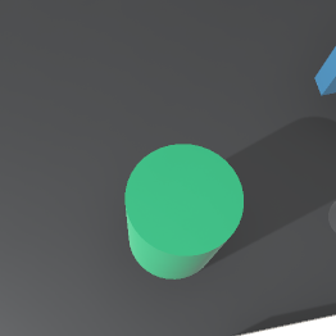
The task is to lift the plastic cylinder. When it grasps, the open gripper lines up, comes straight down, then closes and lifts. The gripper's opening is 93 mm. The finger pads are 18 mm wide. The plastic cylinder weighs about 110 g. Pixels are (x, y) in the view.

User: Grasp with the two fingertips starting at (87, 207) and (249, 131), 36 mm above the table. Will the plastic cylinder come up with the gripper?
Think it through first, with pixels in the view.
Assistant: Way in: clear.
The fingers overlap it by 27 mm from their tips.
They meet a corner or a slope.
That's too steep for friction to hold.
Answer: No
